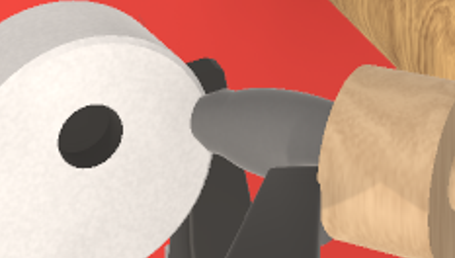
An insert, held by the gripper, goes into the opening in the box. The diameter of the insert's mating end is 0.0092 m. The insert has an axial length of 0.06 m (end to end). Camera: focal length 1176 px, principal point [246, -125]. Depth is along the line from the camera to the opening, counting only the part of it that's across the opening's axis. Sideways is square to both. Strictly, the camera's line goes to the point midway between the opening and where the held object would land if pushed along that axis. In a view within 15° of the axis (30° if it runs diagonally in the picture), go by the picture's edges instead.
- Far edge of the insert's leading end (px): [208, 129]
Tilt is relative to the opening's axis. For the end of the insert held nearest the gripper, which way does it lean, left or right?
right
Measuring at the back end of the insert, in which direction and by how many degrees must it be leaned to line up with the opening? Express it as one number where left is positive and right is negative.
+28°
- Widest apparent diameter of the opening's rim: 71 px
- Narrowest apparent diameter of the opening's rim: 57 px
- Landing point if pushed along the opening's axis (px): [193, 108]
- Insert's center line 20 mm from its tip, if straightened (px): [267, 179]
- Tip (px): [201, 116]
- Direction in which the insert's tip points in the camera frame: [-0.87, -0.09, 0.48]
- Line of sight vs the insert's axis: 61°
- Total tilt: 34°
